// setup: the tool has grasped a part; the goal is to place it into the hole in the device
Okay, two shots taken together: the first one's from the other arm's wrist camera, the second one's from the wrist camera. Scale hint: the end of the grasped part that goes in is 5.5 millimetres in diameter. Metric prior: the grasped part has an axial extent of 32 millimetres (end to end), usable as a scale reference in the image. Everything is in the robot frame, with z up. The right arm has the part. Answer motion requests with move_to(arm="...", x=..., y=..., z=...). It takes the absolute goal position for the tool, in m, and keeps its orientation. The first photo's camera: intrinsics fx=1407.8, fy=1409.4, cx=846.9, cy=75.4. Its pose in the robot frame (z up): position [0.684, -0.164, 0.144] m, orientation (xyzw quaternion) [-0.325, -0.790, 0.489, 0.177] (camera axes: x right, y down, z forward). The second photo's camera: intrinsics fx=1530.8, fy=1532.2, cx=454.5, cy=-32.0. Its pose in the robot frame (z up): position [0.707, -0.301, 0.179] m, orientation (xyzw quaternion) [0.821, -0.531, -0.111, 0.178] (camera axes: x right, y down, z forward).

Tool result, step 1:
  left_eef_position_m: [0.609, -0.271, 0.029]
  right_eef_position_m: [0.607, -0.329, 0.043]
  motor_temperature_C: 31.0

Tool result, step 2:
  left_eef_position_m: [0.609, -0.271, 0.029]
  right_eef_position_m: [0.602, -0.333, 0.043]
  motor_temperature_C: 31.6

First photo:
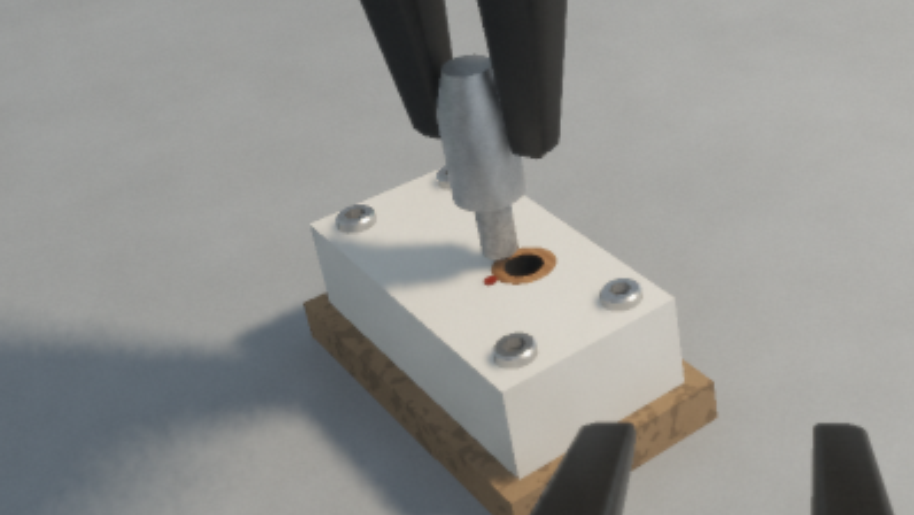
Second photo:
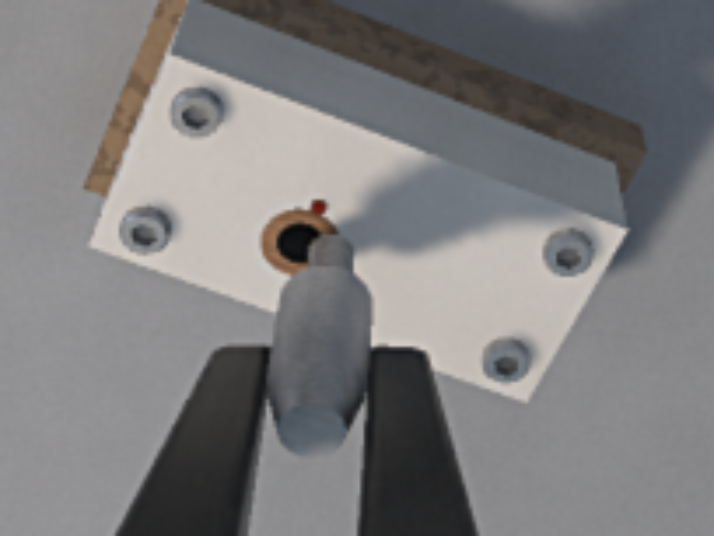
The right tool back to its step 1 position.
move_to(arm="right", x=0.607, y=-0.329, z=0.043)
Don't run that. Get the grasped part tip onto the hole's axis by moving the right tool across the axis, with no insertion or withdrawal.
move_to(arm="right", x=0.600, y=-0.329, z=0.043)
